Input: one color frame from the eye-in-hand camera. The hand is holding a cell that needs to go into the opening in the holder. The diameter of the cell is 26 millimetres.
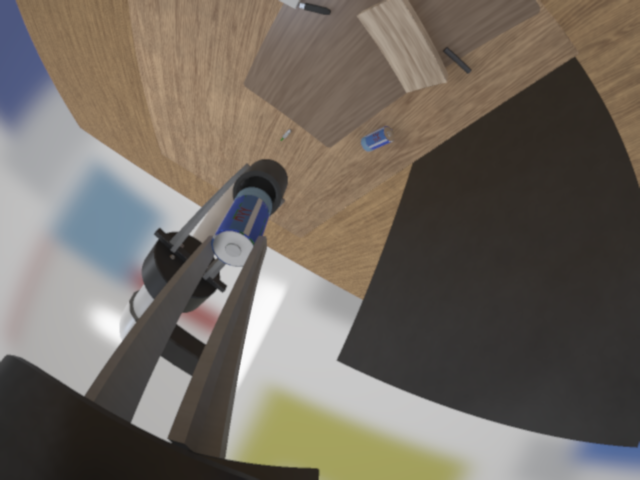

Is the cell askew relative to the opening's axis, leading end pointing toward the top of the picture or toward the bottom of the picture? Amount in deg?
7 degrees up
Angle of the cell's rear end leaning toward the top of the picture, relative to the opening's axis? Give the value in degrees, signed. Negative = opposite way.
-7
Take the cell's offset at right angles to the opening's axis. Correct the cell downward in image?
No
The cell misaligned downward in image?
Yes
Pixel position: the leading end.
x=253, y=204
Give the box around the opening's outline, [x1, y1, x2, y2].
[238, 176, 275, 213]
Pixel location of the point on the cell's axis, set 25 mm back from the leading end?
x=244, y=224
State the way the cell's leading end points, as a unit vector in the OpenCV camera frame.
[0.03, -0.58, 0.82]
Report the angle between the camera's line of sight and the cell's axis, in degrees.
32
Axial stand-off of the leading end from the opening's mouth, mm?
11.7 mm
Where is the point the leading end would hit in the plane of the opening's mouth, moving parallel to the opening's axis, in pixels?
x=257, y=198
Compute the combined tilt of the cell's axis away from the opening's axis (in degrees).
7
